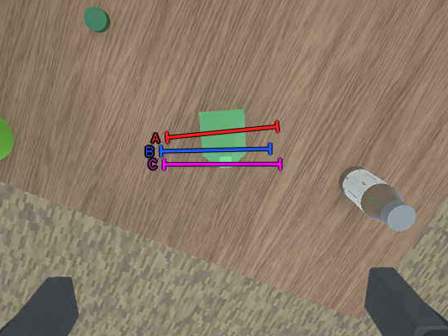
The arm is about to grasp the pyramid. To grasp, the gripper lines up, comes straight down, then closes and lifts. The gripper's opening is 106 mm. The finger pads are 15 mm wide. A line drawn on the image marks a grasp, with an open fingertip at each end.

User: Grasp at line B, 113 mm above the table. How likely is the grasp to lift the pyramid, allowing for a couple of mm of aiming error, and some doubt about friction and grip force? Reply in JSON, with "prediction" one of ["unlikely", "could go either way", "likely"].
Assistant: {"prediction": "likely"}
